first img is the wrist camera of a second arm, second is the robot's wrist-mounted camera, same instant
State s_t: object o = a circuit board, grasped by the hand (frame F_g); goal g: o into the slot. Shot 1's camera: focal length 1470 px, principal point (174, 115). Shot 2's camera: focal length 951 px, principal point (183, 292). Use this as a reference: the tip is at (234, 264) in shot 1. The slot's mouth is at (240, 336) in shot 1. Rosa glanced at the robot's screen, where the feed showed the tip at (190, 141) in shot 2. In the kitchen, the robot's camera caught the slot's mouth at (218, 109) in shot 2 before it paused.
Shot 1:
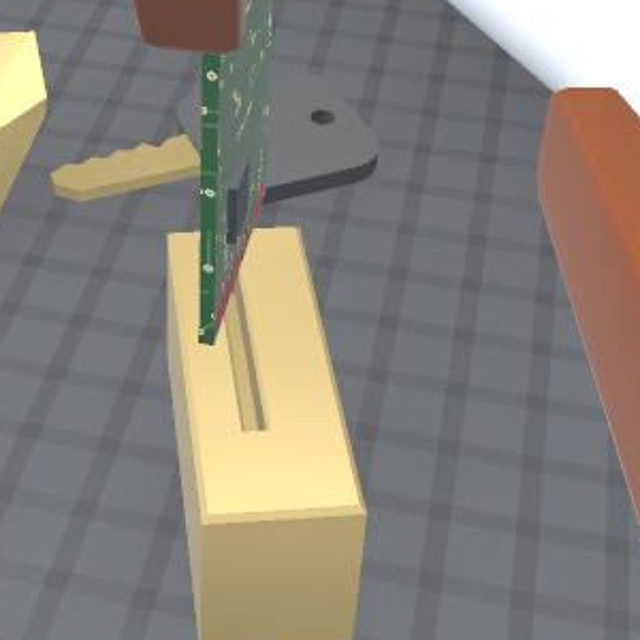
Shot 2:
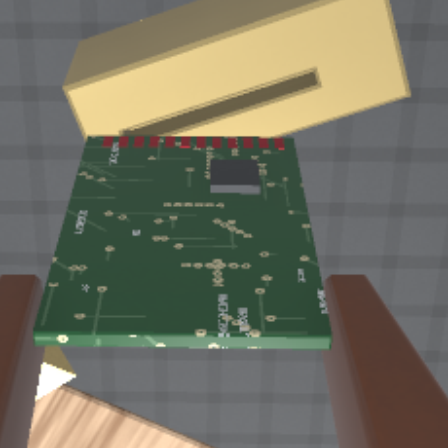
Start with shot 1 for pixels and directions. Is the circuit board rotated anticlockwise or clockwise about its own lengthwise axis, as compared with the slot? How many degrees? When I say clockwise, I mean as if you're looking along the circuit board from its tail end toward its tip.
clockwise, 19°
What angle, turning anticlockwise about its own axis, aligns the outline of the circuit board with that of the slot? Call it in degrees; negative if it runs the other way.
19
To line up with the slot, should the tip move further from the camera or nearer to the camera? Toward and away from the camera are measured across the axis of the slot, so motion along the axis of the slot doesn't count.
nearer
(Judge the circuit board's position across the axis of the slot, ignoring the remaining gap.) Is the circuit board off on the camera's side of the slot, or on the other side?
the other side
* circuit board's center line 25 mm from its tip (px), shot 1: (239, 77)
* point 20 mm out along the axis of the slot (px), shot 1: (245, 196)
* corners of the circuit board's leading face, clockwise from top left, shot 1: (252, 191), (265, 193), (213, 347), (198, 344)
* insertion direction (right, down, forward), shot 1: [0.00, 0.82, 0.58]
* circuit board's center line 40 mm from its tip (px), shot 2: (183, 304)
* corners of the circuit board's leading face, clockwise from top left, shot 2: (88, 134), (293, 136), (292, 147), (88, 146)
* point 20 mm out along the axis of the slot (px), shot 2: (220, 170)
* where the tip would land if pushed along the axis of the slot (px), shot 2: (191, 121)
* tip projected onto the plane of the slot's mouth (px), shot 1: (232, 311)
